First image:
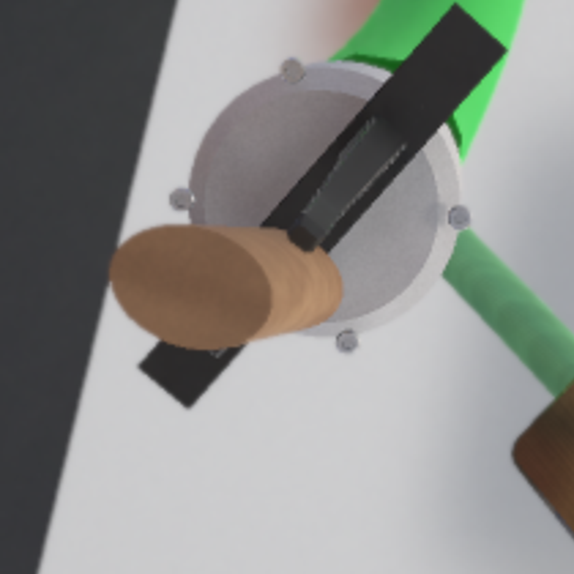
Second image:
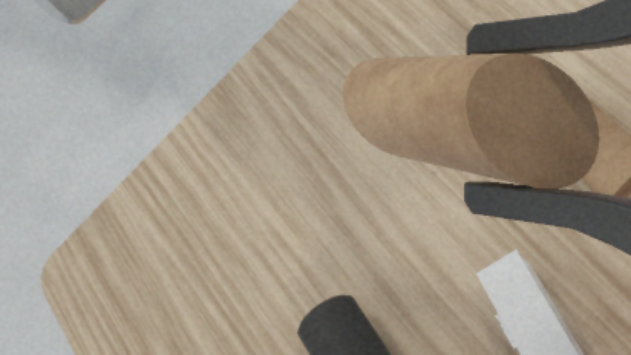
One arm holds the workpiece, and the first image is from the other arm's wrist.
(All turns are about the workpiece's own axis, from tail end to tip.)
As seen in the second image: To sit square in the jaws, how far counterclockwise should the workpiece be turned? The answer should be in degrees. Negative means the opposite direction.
27
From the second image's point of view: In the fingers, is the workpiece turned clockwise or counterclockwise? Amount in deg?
clockwise, 27°
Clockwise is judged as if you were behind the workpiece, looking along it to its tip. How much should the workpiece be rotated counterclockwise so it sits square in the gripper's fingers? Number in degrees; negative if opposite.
27
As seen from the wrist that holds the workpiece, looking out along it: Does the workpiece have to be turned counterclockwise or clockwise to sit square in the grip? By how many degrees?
counterclockwise, 27°
